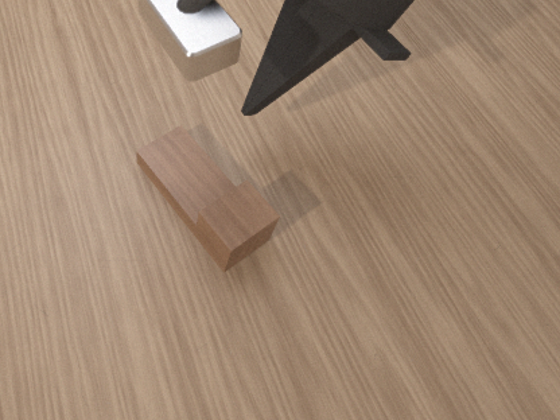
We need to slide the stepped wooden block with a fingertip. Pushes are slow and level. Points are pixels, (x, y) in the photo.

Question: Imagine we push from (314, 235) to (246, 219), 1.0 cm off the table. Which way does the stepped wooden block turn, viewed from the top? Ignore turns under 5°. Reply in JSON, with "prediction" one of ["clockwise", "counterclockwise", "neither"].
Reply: {"prediction": "clockwise"}
